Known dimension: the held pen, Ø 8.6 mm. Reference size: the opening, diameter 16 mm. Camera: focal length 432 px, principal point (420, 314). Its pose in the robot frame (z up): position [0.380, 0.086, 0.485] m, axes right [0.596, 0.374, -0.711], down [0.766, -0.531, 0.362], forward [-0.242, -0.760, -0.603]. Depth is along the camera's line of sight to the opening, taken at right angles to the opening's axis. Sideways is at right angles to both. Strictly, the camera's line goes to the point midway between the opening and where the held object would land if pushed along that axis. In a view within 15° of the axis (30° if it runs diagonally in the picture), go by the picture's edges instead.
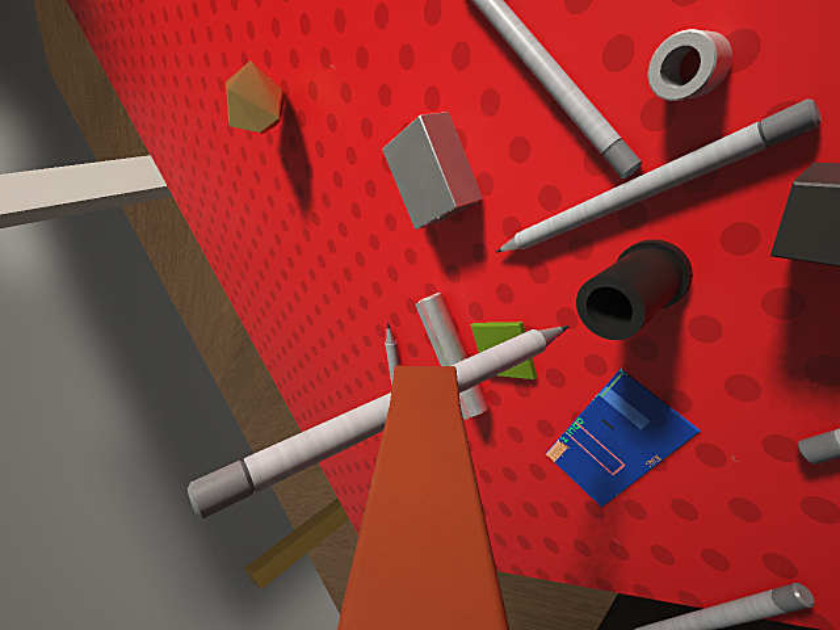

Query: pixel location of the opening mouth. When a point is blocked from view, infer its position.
(608, 308)
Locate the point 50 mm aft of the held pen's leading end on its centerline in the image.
(459, 377)
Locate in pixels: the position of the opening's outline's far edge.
(592, 320)
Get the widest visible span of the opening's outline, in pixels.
48 px
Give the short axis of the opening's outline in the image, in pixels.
41 px
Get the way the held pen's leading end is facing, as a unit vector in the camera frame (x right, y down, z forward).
[0.83, -0.30, 0.48]
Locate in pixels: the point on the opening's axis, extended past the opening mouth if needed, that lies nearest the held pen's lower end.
(600, 315)
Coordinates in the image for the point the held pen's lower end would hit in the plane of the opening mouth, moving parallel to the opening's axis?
(576, 320)
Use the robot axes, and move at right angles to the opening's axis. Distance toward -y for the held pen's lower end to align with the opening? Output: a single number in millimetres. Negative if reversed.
-13.0
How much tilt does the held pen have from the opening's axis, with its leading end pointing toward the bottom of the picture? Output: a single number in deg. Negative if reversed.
8.4
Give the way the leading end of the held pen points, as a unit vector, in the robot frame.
[0.15, 0.10, -0.98]
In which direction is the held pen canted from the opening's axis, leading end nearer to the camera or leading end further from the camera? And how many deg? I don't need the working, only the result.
Nearer, 6.0 degrees
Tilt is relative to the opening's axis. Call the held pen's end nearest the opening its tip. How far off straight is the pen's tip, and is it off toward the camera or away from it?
6.0°, toward the camera
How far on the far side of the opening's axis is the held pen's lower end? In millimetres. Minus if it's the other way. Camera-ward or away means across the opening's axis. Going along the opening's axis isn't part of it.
13.0
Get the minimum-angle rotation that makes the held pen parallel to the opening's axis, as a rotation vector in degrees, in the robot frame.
[-6, 9, 0]
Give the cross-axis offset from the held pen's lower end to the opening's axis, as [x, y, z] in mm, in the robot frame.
[3.7, 13.0, 0.0]
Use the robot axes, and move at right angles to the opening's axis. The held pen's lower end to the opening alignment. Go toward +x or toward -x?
+x
